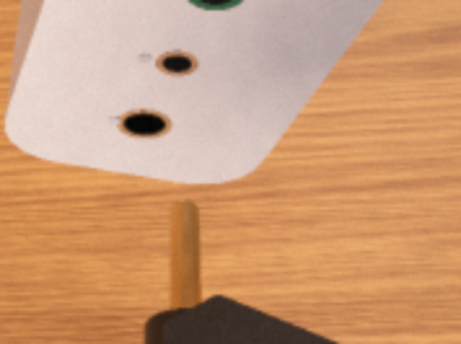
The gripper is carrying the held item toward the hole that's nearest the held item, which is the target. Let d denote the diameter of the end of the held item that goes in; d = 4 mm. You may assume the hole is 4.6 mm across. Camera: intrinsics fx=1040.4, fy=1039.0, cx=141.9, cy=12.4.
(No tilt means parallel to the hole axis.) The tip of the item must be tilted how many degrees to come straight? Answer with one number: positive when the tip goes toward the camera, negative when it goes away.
+7°

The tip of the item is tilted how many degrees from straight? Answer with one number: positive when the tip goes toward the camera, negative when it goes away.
-7°

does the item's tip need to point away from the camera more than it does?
no

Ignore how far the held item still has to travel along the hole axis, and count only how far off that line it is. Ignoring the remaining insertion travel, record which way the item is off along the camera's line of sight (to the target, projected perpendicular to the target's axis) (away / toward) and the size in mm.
Toward, 2.6 mm

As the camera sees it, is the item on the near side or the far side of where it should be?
the near side

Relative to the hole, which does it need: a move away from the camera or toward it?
away

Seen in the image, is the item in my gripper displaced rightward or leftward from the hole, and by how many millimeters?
Rightward, 1.3 mm

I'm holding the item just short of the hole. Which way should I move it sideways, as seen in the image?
Left.

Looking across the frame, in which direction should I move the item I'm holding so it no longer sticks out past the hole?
To the left.
